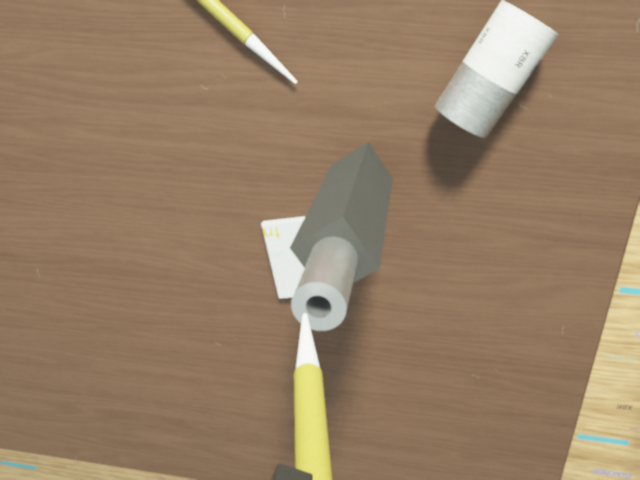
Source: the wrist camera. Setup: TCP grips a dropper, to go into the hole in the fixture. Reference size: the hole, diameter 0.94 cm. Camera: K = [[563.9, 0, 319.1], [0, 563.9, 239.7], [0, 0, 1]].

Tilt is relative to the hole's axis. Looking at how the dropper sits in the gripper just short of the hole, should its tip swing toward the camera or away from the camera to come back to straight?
Its tip should swing 8° toward the camera.
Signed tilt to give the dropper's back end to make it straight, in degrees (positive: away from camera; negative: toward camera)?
+8°
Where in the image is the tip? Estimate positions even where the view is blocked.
[304, 315]
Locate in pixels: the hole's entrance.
[318, 306]
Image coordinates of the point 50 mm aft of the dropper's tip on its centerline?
[309, 403]
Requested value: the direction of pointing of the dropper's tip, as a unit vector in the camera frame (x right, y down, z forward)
[-0.05, -0.34, 0.94]
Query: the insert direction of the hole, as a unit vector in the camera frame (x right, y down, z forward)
[0.16, -0.41, 0.90]
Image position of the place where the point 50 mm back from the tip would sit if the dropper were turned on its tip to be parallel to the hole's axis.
[270, 413]
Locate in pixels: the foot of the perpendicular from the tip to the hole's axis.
[315, 316]
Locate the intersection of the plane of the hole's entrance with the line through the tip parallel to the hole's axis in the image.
[308, 305]
